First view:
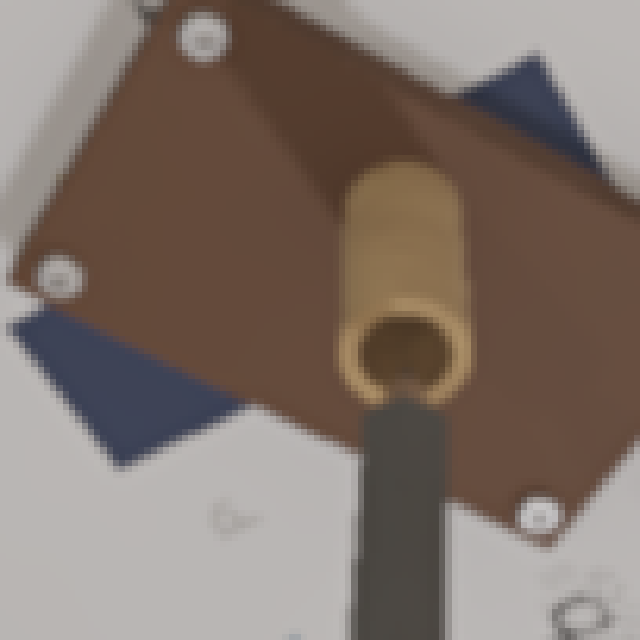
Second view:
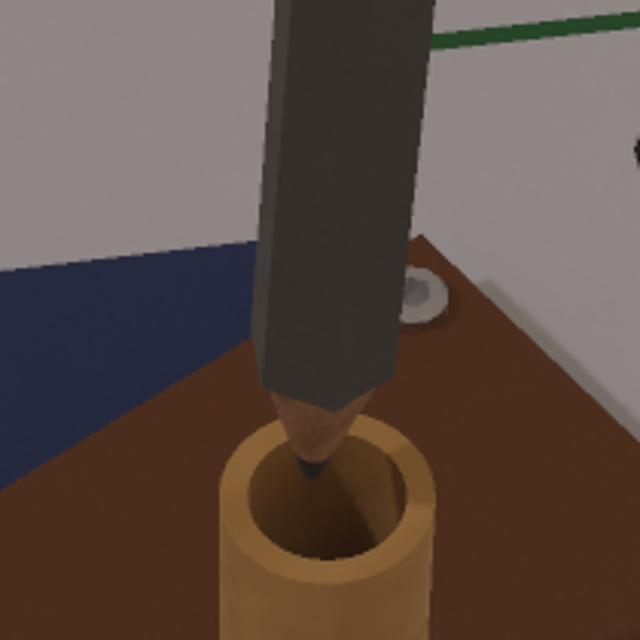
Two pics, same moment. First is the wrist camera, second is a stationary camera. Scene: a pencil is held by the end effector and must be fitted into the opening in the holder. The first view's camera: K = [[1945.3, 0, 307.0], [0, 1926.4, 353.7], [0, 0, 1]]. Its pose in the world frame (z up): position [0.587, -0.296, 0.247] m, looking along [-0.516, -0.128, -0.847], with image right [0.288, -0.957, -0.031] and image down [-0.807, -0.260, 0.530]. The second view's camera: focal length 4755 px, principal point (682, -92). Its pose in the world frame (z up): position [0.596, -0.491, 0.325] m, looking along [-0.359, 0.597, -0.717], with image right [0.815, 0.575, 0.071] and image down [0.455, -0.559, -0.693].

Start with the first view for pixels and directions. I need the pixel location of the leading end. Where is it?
(406, 372)
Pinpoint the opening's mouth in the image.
(405, 354)
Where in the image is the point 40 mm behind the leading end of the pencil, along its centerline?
(399, 589)
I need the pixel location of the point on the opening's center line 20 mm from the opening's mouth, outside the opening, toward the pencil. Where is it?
(407, 457)
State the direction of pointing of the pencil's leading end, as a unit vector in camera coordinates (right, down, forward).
[0.06, -0.50, 0.86]
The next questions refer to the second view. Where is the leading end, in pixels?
(311, 473)
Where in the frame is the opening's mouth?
(327, 495)
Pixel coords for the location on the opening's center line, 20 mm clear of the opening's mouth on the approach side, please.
(332, 309)
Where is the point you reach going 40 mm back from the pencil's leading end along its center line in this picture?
(347, 74)
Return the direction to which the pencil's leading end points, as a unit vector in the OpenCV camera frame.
[-0.11, 0.70, 0.70]
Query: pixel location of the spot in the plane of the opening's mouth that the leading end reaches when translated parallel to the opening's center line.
(310, 491)
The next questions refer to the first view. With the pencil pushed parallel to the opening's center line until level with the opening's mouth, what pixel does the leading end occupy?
(405, 363)
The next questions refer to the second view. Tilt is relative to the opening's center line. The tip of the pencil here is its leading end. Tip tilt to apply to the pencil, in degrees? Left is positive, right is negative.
-2°
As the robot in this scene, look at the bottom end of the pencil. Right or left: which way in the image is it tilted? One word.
left
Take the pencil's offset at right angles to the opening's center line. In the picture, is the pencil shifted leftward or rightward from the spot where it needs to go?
It's shifted leftward.
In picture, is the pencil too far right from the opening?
No
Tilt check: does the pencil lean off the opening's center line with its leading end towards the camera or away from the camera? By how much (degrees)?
towards, 1 degree
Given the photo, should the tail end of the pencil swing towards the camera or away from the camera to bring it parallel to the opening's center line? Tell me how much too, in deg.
towards, 1 degree
